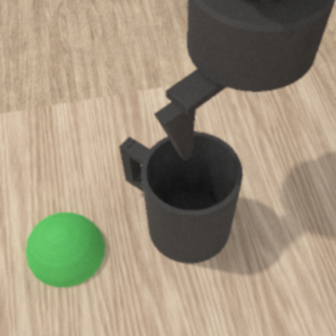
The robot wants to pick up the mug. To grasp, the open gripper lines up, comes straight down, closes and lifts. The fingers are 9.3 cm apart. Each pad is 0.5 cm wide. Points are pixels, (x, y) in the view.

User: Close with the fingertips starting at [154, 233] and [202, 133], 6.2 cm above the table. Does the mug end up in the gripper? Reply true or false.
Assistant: true
